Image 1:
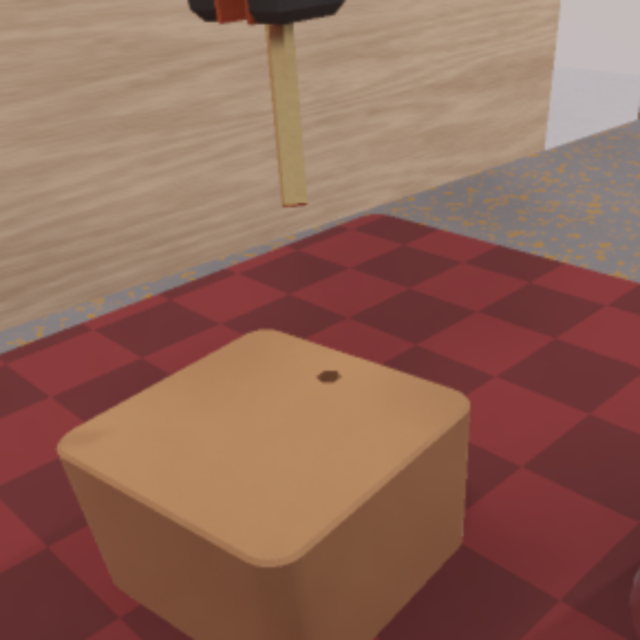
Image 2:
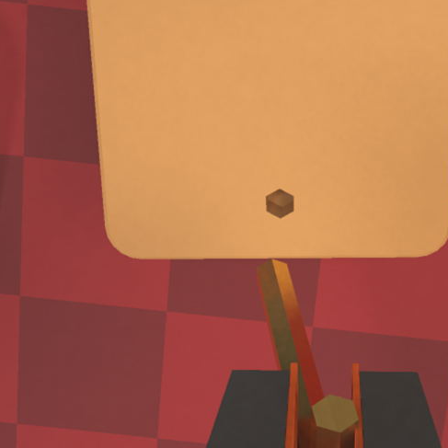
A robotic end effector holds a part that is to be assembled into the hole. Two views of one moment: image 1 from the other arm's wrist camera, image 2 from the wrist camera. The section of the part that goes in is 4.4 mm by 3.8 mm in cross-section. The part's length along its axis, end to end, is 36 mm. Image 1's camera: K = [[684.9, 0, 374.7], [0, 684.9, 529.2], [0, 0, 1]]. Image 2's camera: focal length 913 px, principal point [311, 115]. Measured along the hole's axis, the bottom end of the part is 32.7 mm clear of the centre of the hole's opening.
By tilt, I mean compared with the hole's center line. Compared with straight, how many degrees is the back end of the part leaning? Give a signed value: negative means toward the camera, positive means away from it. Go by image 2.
+14°

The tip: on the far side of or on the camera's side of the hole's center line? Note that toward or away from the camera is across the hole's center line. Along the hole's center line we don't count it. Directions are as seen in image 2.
Camera's side

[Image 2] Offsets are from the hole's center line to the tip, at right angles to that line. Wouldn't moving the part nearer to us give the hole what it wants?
No

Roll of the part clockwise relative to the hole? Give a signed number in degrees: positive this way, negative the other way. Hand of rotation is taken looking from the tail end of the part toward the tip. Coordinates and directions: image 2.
1

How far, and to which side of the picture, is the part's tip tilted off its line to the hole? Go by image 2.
15° to the left

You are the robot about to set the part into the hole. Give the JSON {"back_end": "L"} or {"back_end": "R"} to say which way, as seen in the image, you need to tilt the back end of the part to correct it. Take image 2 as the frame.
{"back_end": "L"}
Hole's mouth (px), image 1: [328, 376]
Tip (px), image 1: [294, 206]
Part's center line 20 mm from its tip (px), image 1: [282, 61]
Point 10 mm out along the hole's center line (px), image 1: [324, 329]
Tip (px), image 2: [271, 270]
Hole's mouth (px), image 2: [279, 203]
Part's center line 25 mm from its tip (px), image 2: [311, 426]
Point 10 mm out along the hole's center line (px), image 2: [276, 227]
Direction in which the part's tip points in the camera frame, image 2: [-0.20, -0.50, 0.84]
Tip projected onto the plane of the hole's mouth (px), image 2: [283, 184]
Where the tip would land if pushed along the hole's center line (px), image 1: [315, 382]
